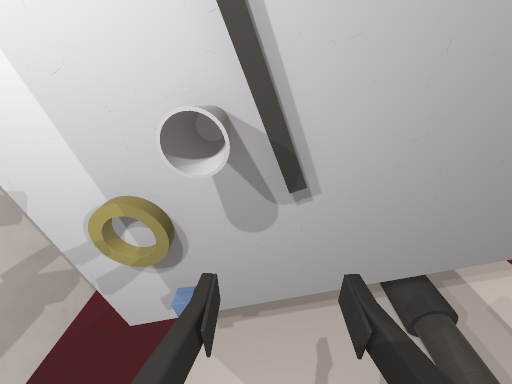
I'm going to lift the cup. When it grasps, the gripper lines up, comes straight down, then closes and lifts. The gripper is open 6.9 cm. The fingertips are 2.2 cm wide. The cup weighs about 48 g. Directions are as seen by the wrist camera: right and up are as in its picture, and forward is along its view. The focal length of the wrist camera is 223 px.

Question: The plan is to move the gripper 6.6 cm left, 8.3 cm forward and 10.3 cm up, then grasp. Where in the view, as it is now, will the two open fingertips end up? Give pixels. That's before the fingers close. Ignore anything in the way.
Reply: (163, 140) and (236, 139)

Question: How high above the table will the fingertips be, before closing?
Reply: 6.4 cm

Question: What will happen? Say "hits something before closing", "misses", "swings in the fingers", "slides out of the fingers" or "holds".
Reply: holds
